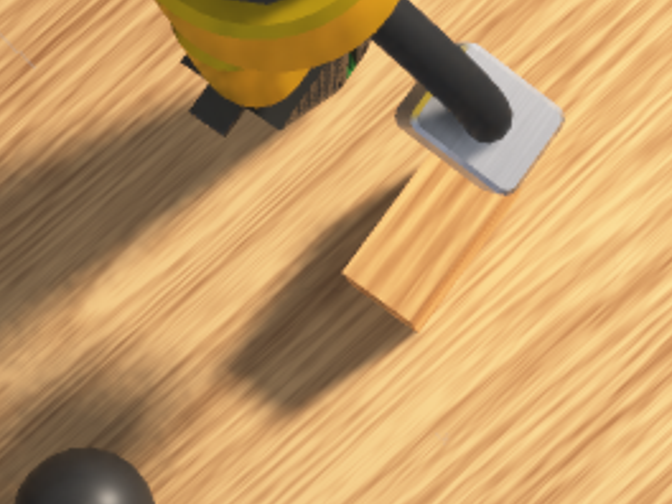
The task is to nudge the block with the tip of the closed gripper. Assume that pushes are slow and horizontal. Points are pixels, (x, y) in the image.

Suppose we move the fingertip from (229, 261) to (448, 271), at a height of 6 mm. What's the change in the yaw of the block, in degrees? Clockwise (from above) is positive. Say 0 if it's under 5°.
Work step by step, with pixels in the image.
In the image, it goes mostly right.
The center of mass is at (433, 232). Projected to the push's height, it's at (435, 237).
The push's line passes below the center of mass.
Pushing right, below the center of mass, turns it counterclockwise.
Answer: -34
